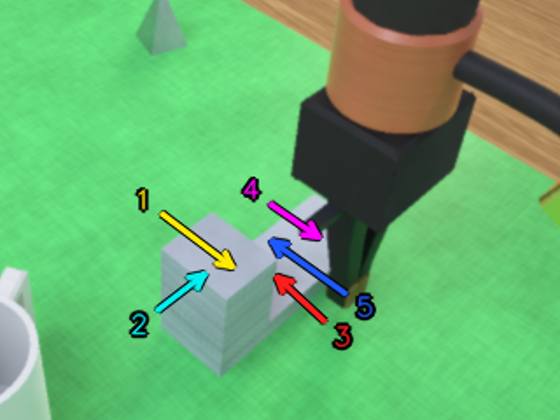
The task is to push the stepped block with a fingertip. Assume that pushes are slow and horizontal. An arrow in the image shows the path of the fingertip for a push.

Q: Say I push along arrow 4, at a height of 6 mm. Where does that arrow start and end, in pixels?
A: From [271, 204] to [318, 237]

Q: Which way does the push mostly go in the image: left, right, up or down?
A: right

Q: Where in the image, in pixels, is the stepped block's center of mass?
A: [244, 282]

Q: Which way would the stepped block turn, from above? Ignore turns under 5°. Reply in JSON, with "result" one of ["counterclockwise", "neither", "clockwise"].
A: {"result": "clockwise"}
